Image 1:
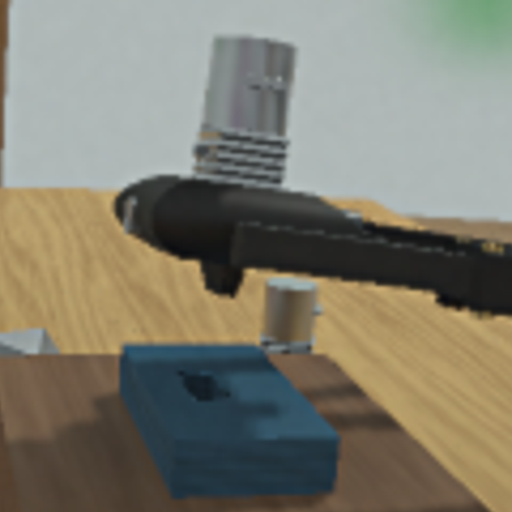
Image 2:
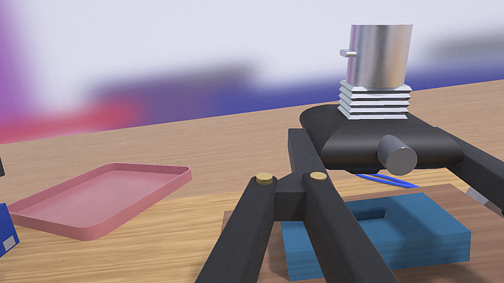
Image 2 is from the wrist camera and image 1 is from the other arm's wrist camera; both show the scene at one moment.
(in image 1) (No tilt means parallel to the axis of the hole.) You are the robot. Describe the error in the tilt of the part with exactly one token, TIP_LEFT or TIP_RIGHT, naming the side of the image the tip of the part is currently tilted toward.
TIP_LEFT
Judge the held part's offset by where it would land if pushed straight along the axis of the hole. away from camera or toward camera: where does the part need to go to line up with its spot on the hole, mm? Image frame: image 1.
toward camera, 1.3 mm
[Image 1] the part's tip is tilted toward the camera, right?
yes
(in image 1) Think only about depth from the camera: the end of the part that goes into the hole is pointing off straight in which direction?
Toward the camera
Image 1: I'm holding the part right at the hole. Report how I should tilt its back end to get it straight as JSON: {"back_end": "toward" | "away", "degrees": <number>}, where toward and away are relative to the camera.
{"back_end": "toward", "degrees": 8.3}
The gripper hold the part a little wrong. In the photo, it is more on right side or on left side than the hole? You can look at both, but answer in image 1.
Right side
